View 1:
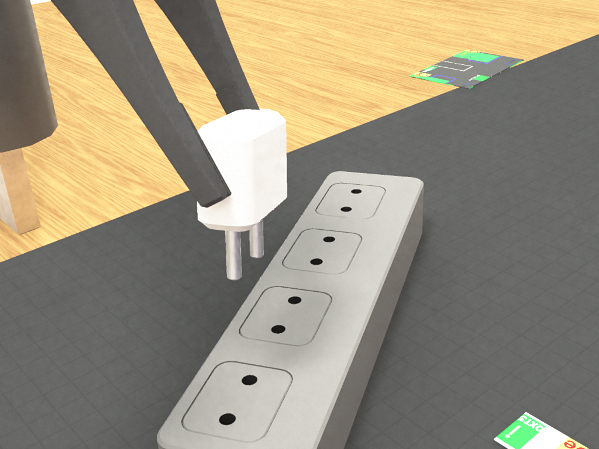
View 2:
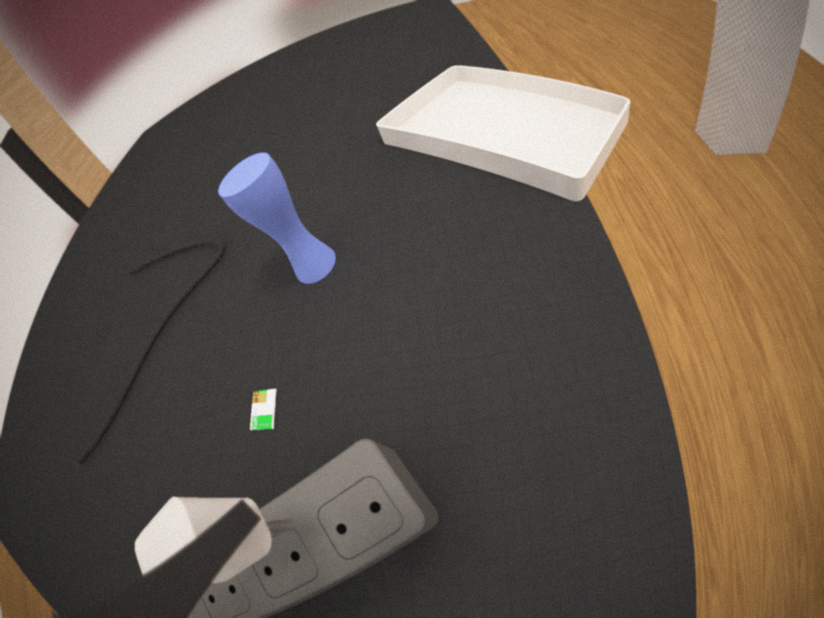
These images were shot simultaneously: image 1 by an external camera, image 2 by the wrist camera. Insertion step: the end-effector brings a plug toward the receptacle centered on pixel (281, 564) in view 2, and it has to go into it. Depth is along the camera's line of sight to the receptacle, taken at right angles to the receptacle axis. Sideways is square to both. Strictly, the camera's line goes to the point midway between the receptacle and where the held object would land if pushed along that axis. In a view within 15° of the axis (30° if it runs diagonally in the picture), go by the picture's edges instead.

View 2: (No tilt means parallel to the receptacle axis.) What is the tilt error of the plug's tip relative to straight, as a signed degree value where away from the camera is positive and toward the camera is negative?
-10°
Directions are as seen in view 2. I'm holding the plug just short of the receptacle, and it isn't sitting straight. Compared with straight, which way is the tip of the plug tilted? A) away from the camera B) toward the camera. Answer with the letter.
B
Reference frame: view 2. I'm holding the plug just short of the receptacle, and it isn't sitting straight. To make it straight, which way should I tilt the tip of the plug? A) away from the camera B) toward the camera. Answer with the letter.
A
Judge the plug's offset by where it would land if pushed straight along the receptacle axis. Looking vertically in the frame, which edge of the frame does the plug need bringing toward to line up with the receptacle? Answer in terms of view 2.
The bottom edge
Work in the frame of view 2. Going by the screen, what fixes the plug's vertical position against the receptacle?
Bring it lower
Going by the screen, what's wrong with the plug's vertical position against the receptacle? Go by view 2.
It's high
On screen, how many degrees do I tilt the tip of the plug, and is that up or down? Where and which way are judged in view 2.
4°, down
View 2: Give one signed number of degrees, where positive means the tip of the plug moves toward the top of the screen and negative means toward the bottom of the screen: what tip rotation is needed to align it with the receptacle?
-4
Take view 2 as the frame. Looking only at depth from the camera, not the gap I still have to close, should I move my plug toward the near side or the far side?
Toward the far side.
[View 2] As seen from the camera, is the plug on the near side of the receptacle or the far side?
near
